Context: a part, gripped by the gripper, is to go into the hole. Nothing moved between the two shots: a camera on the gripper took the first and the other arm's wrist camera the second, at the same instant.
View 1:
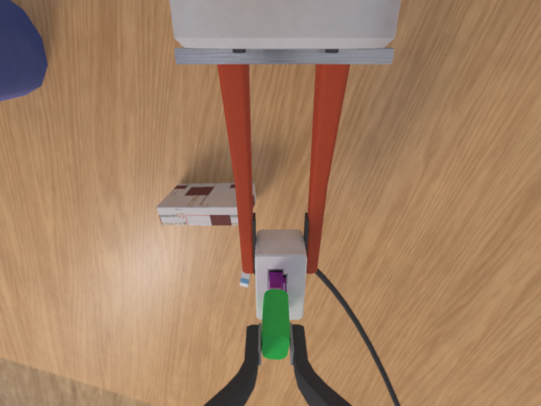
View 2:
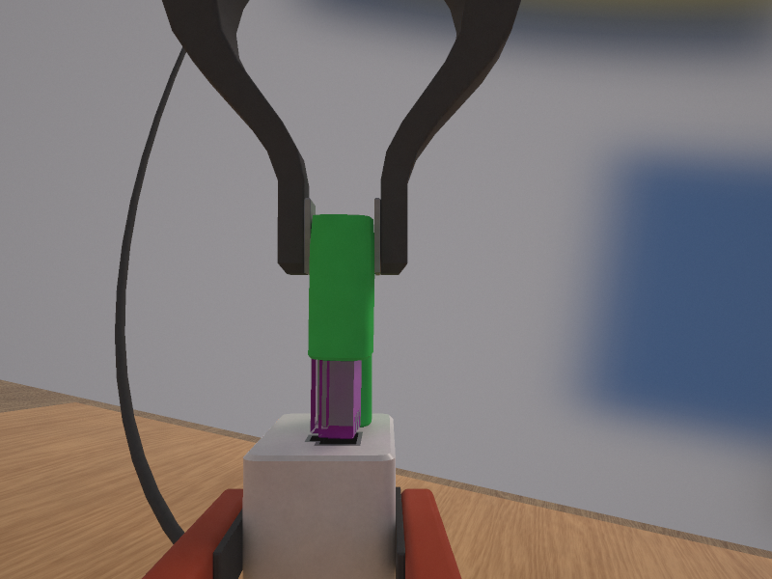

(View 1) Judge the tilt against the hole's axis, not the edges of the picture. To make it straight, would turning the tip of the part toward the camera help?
Yes
